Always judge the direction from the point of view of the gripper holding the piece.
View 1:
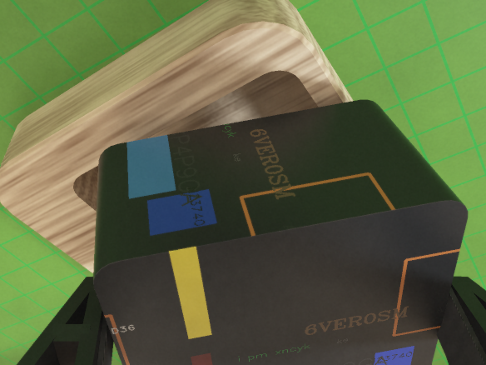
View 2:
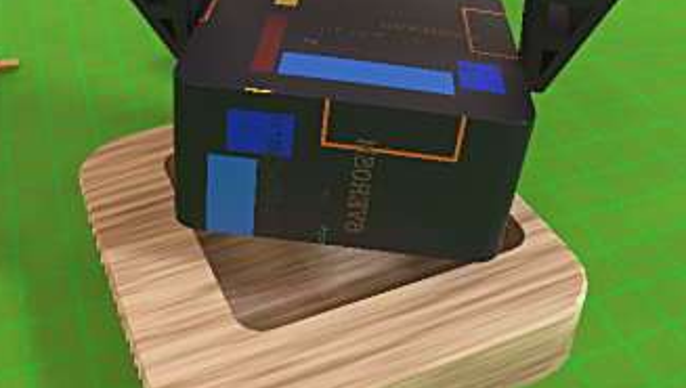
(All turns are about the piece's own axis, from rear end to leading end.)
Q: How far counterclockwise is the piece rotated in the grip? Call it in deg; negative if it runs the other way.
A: 8
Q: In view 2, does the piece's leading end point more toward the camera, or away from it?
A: away
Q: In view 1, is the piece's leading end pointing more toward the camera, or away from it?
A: away
